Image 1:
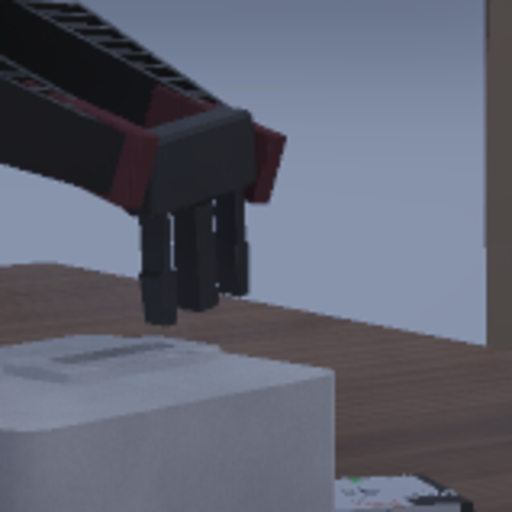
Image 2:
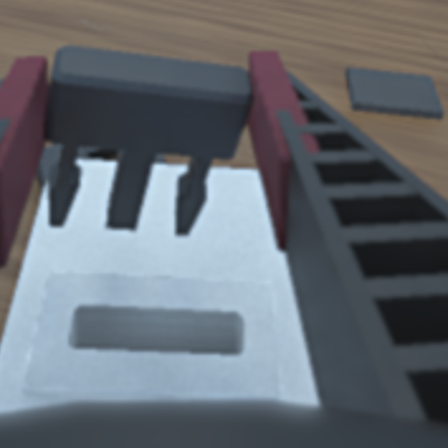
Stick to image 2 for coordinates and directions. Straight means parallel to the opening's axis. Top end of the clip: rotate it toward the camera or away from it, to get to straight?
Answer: Toward
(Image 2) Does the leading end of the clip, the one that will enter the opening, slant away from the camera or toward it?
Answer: toward
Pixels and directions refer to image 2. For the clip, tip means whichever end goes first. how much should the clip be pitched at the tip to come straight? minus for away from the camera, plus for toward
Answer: -2°
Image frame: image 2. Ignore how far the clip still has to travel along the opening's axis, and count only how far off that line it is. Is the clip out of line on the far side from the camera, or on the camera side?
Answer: On the far side from the camera, 14.4 mm.
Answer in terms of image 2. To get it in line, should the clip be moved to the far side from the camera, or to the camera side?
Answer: To the camera side, 14.4 mm.
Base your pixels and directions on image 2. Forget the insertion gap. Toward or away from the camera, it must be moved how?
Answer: Toward the camera
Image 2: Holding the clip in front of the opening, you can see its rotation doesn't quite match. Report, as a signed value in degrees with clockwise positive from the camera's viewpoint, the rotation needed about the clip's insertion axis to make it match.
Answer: +4 degrees
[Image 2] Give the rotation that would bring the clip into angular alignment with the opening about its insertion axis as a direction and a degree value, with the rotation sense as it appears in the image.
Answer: clockwise 4 deg
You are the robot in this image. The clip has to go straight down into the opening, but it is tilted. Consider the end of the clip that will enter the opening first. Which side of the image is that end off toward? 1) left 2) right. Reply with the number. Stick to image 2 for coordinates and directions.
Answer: 1
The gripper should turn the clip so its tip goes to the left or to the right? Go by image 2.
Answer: So the tip goes to the right.
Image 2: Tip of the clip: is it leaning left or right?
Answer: Left.
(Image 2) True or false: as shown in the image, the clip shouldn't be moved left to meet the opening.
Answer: True
